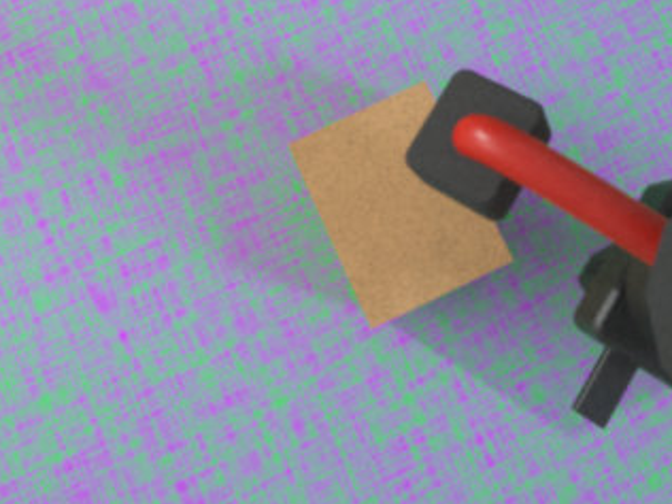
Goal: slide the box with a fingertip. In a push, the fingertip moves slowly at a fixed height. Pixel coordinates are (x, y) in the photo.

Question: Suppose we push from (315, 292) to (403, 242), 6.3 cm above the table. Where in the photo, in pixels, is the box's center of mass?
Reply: (398, 205)

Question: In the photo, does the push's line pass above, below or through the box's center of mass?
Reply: Below it

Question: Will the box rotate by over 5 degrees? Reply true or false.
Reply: true
